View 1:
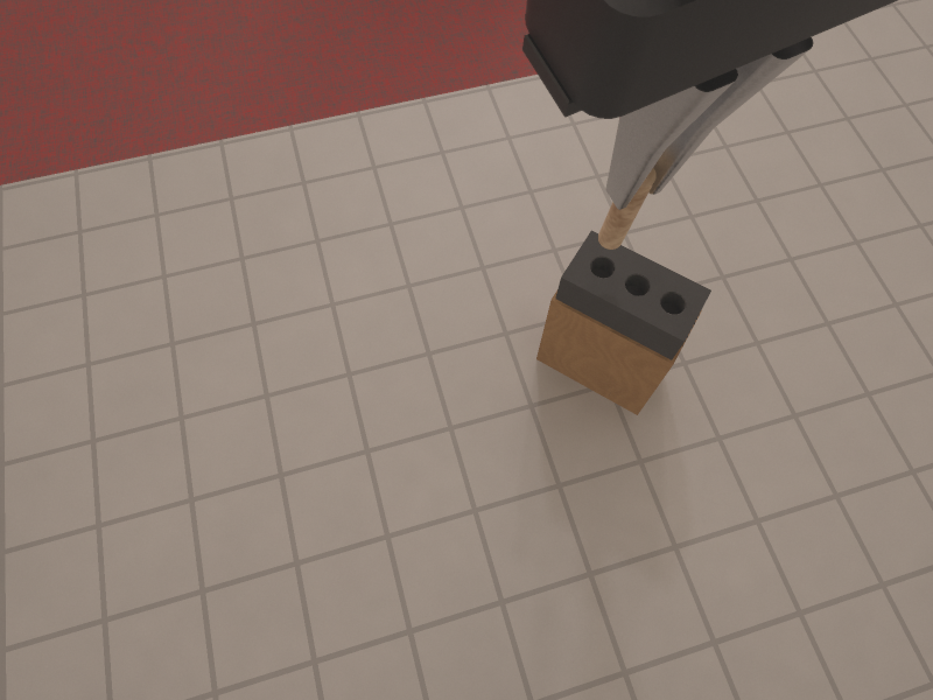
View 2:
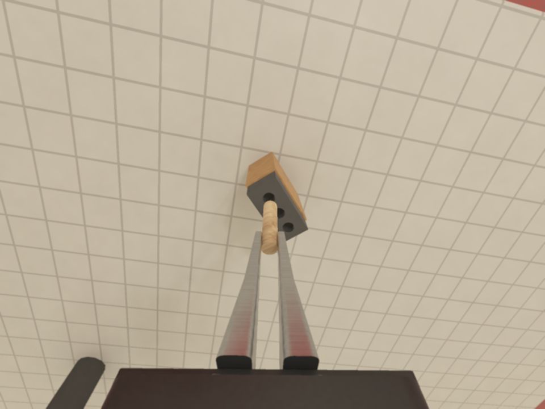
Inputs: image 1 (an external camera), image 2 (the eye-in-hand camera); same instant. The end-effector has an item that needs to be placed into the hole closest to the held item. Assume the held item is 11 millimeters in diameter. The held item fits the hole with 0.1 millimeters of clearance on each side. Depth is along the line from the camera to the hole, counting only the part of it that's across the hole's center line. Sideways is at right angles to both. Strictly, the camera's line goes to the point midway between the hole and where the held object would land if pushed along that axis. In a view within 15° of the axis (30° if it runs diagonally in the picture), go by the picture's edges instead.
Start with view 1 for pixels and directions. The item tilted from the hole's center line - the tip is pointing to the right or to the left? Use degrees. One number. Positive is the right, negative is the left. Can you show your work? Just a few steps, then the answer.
Tip at [610, 238]
20 mm back along its center line: [621, 216]
If it were straight, that would be at [620, 210]
The difference has a component of 2.8 px to the right
At about 2.45 px/mm, that's 2.8 / 2.45 = 1.1 mm
Its back end leans asin(1.1 / 20) = 3° that way, so its tip points to the left
Answer: -3
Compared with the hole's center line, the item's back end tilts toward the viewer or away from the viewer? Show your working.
If it were straight, the item would be seen about 36° from end-on
It's seen about 30° from end-on
Its back end leans 36 - 30 = 6° toward the viewer, so its tip points away from the viewer
Answer: Toward
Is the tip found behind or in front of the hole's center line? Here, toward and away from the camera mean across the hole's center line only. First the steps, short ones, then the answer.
View 1: tip at [610, 238], hole at [602, 267]
View 2: tip at [270, 206], hole at [268, 198]
Let g be the gap along the axis, d the offset away from view 1's camera, and s the offset to the right in view 1
s ≈ -1.1 mm
In view 1 it looks 13.0 mm out along the axis: 0.55 g + 0.83 d = 13.0
In view 2 it looks 6.7 mm out along the axis: 0.4 g - 0.56 d + 0.73 s = 6.7
Solving: g = 21.1 mm, d = 1.7 mm
Answer: Behind
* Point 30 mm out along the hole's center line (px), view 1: [615, 230]
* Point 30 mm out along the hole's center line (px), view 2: [270, 213]
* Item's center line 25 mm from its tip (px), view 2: [269, 224]
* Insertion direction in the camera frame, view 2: [-0.05, -0.41, 0.91]
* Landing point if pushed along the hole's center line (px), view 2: [269, 196]
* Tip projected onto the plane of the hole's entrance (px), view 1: [601, 263]
